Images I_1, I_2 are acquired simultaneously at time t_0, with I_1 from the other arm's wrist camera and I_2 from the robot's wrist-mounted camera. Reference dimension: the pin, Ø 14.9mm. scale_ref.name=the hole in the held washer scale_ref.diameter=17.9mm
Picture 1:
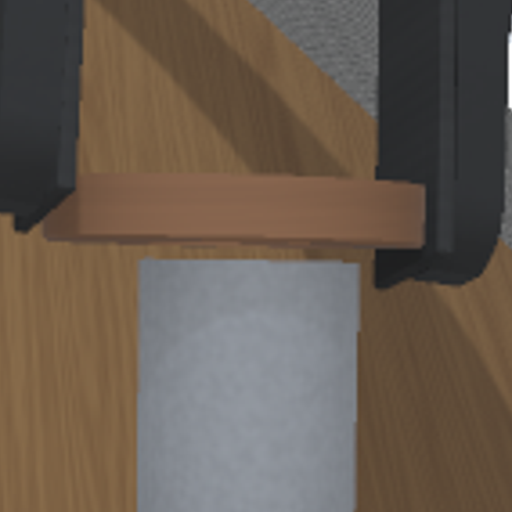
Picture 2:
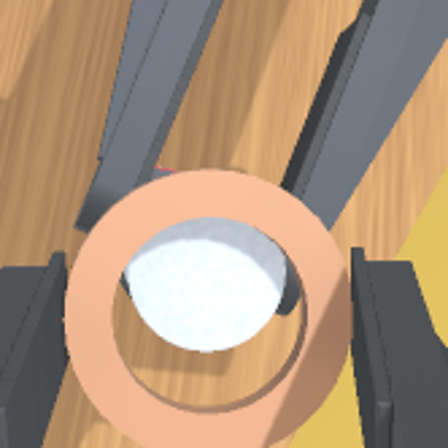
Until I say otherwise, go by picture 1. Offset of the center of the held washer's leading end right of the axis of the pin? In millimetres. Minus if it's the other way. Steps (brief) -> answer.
Leading end at x=233, y=244, pin at x=249, y=261
Gap along the axis ≈ 1.1 mm
Pushed straight on, it lands at x=233, y=261
Its miss has a component of 16.2 px left
Scale that way ≈ 14.6 px/mm
Offset = 16.2 / 14.6 = 1.1 mm
Answer: -1.1
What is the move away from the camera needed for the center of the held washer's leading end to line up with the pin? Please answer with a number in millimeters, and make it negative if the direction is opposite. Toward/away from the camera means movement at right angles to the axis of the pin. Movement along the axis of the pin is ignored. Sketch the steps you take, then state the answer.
Leading end at x=233, y=244, pin at x=249, y=261
Gap along the axis ≈ 1.1 mm
Pushed straight on, it lands at x=233, y=261
Its miss has a component of 0.4 px away from the camera
Scale that way ≈ 0.11 px/mm
Offset = 0.4 / 0.11 = 3.6 mm
Answer: -3.6
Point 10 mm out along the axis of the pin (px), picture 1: x=251, y=111
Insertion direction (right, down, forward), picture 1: [-0.02, 1.00, 0.09]
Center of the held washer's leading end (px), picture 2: x=206, y=310
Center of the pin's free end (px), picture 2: x=207, y=272
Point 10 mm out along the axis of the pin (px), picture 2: x=216, y=281
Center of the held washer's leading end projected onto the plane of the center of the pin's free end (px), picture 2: x=205, y=309
